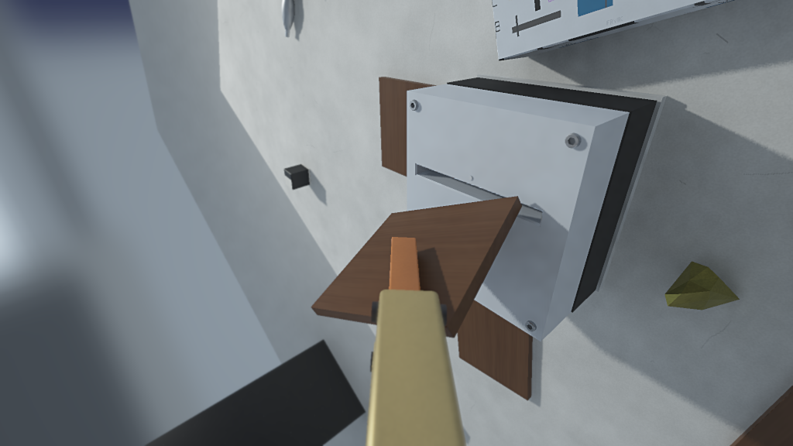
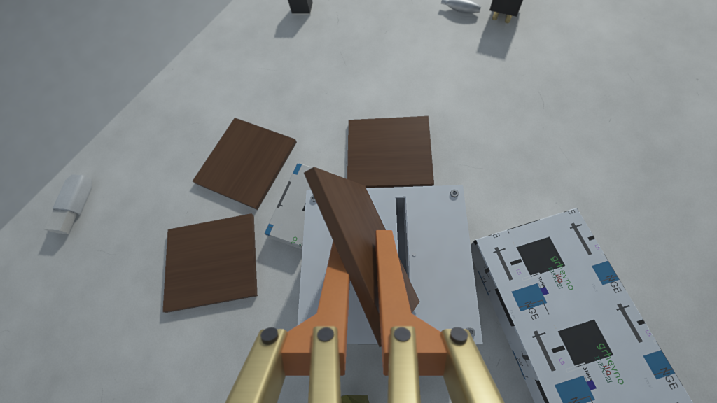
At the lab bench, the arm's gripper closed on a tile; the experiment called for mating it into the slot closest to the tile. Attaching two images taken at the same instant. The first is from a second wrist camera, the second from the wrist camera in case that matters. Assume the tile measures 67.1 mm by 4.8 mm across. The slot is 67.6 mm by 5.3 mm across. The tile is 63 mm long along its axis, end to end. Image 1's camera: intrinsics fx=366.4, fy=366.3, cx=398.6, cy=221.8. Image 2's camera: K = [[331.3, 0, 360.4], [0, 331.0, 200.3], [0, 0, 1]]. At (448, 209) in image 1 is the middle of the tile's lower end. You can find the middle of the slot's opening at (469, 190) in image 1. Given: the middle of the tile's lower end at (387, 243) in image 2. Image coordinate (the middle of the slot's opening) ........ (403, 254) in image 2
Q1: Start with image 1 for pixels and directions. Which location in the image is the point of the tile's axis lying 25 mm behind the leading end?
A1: (421, 247)

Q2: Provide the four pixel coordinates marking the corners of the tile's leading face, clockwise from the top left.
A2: (391, 212), (518, 195), (522, 205), (396, 220)

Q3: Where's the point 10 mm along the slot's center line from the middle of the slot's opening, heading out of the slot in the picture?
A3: (454, 197)

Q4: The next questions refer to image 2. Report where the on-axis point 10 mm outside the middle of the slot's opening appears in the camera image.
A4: (403, 250)

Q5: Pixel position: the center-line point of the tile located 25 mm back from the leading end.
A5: (374, 246)

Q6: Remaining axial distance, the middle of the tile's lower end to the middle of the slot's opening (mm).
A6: 8.3 mm

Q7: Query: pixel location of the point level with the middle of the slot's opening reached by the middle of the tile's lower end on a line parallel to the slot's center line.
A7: (387, 247)

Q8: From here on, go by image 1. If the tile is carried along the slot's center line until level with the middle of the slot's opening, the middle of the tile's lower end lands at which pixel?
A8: (460, 204)

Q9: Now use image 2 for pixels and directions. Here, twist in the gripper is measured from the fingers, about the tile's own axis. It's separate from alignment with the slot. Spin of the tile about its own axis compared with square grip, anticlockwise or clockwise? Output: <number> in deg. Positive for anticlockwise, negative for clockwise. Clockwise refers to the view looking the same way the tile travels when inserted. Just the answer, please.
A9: 26

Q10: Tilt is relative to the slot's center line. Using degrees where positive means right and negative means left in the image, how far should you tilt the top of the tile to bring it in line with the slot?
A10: 14°

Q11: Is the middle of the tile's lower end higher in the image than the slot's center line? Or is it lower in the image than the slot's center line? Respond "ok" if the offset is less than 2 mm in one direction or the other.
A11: Higher

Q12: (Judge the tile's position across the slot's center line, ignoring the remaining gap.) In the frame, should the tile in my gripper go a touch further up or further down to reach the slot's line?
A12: down

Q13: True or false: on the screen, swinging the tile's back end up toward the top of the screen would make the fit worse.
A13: False

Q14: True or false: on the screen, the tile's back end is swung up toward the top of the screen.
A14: False

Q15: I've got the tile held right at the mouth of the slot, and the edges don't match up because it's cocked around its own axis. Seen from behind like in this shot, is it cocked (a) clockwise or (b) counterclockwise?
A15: b

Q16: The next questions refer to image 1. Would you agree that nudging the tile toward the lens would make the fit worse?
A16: No

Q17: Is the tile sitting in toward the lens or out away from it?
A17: out
